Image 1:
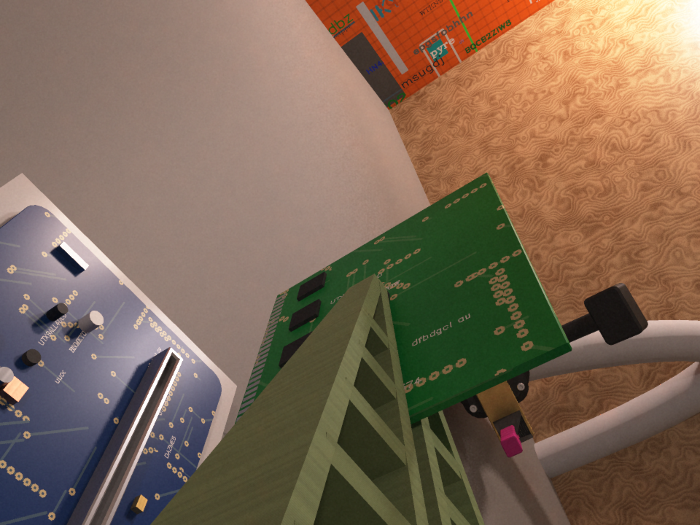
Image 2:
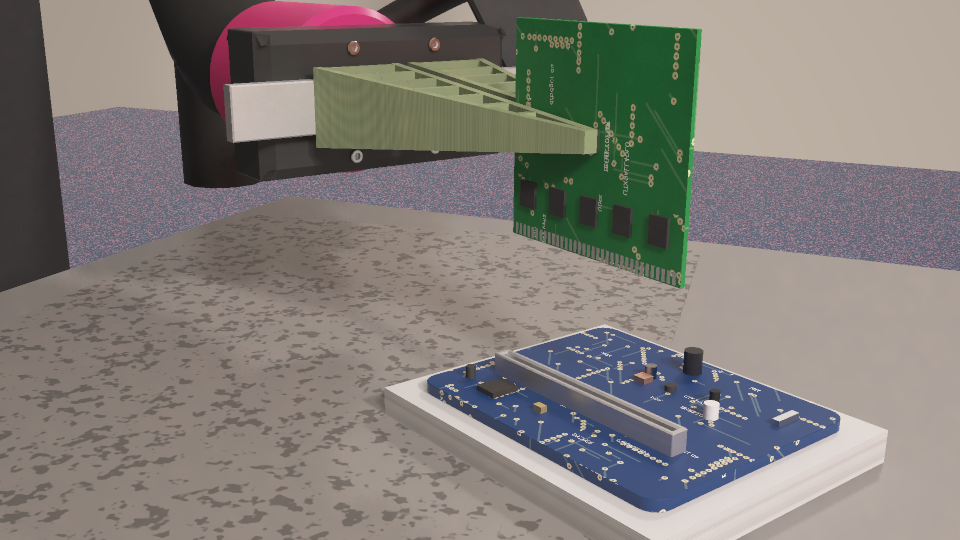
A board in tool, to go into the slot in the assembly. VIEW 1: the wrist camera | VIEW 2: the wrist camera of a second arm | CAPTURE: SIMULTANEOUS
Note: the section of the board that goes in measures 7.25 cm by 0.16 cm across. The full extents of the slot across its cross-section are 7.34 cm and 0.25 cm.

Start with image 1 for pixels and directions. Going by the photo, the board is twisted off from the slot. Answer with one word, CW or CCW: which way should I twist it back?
CCW

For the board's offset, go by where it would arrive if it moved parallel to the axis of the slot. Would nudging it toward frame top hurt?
Yes

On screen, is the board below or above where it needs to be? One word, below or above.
above

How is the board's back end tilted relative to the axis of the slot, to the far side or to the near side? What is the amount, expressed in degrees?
0 deg

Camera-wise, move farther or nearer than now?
Farther

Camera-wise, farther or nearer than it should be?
Nearer

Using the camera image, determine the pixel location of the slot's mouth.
(132, 449)

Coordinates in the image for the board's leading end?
(251, 379)

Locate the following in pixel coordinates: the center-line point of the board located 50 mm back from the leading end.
(441, 277)

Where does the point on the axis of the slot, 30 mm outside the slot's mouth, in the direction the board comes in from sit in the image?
(221, 401)

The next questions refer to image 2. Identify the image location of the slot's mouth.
(582, 387)

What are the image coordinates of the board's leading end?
(590, 257)

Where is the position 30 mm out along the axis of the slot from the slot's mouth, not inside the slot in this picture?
(586, 293)

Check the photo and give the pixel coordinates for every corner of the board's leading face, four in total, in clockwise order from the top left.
(516, 233), (519, 233), (680, 286), (676, 287)

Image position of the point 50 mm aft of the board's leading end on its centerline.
(597, 85)

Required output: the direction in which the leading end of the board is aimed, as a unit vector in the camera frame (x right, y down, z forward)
[-0.01, 0.96, 0.28]

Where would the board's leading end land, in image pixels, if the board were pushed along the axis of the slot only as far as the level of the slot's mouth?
(585, 385)

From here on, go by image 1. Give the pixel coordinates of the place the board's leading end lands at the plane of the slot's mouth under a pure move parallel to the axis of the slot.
(128, 446)

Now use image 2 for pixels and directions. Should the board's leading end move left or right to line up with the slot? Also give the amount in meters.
left, 0.0010 m

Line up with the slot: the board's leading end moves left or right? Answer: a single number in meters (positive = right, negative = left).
-0.0010
